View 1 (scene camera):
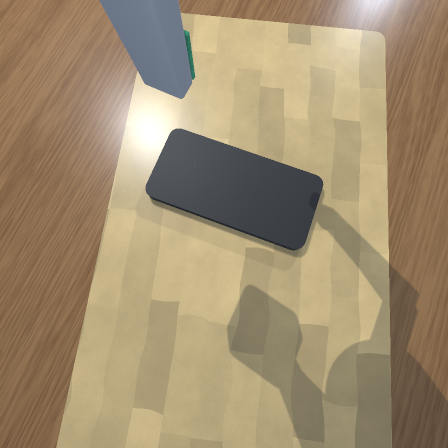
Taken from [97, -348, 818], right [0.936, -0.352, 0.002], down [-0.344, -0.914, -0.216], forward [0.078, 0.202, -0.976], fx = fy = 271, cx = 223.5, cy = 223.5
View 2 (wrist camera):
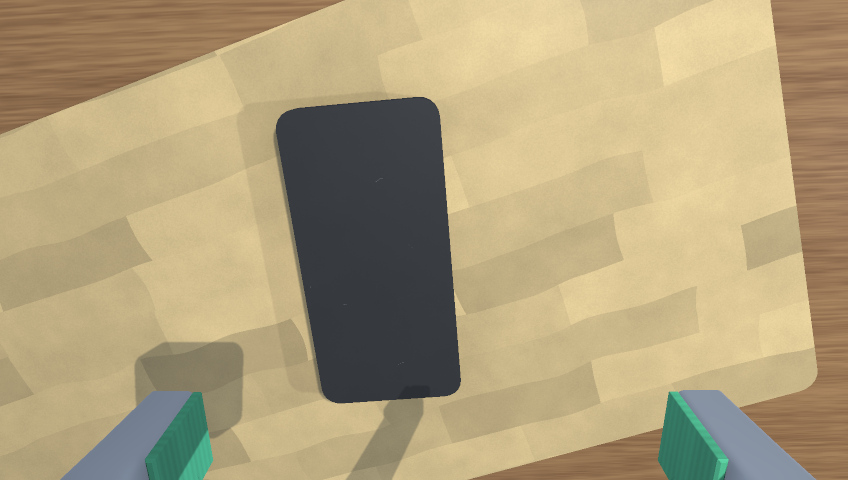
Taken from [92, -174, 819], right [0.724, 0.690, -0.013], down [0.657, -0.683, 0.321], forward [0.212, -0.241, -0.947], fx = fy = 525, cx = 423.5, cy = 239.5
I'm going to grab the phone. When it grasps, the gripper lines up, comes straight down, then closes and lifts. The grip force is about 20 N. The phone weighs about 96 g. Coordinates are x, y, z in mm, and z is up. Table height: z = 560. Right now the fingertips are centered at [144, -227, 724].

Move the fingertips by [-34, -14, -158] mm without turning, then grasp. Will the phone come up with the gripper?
Yes
